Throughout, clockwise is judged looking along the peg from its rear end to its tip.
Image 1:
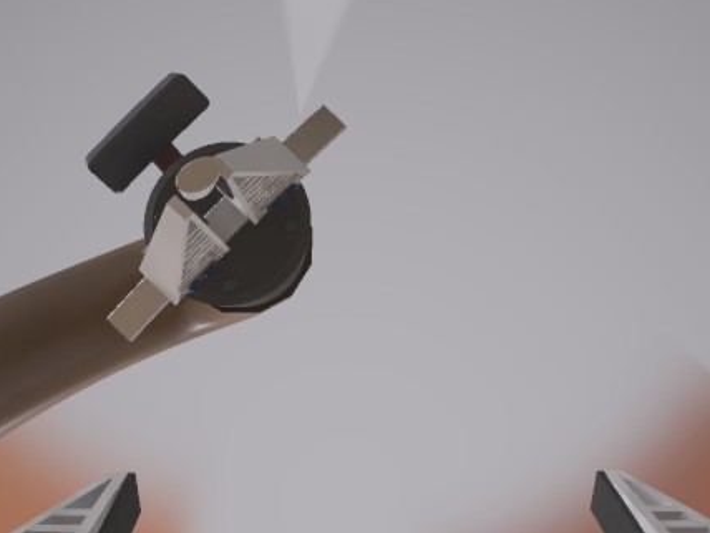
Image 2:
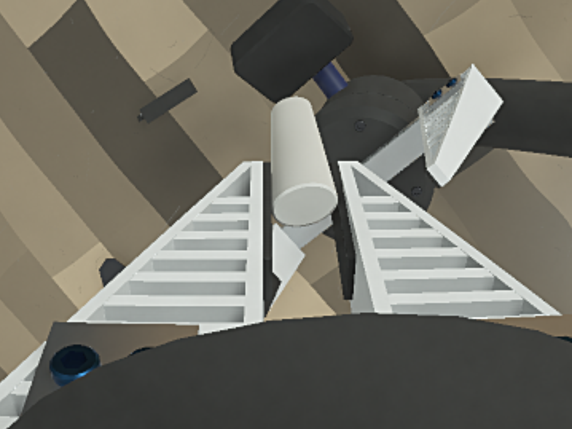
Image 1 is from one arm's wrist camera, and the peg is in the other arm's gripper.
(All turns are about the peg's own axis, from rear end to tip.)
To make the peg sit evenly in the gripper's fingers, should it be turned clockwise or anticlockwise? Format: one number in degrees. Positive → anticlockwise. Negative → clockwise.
-16
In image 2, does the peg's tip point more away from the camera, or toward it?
Away
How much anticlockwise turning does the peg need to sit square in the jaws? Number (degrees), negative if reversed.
-16
